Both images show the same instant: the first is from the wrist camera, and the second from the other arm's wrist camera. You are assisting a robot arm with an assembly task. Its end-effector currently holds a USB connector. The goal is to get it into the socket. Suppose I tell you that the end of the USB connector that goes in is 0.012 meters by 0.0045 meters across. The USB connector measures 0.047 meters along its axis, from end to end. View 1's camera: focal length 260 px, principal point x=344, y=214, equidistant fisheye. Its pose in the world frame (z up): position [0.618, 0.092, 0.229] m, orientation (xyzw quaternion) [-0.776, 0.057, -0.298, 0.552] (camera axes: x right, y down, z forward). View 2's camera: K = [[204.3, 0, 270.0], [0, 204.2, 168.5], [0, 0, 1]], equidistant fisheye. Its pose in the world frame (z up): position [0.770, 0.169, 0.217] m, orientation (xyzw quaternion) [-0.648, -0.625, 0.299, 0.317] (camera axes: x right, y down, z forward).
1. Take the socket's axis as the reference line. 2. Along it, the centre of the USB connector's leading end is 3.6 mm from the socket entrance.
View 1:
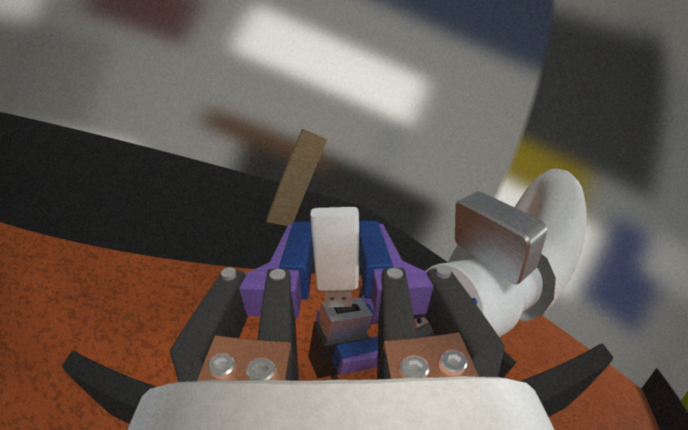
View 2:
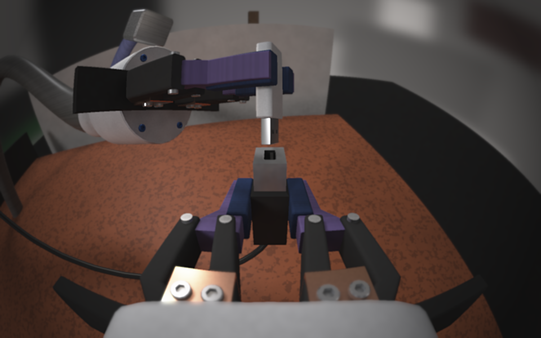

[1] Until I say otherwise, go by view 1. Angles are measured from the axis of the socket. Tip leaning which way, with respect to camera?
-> Away from the camera.
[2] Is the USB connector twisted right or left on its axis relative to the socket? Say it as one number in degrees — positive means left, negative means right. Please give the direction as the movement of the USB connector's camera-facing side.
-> 20.6
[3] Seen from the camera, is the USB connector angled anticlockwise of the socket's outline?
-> No
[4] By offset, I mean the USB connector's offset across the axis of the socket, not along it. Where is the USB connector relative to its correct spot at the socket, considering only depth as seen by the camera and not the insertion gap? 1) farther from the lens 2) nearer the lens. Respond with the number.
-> 2
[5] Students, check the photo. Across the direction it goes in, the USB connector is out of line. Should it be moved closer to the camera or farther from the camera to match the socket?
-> Farther
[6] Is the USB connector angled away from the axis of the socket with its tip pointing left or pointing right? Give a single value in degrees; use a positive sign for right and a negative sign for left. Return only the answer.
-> 10.8
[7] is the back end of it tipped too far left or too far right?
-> left
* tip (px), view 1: x=338, y=304
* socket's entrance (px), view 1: x=347, y=308
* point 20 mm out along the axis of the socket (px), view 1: x=355, y=275
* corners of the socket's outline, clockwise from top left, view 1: x=332, y=306, x=356, y=303, x=361, y=310, x=337, y=314
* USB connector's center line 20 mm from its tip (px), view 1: x=336, y=270
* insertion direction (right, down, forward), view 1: [-0.19, 0.92, 0.34]
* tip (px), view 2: x=270, y=143
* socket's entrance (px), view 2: x=269, y=154
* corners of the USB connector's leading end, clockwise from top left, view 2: x=261, y=144, x=270, y=142, x=278, y=143, x=270, y=144
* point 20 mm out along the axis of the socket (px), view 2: x=269, y=110
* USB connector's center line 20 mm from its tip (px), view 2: x=270, y=101
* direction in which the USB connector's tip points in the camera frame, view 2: [0.01, 0.98, 0.19]
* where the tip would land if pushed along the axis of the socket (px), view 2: x=270, y=150
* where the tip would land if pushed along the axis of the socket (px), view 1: x=337, y=309
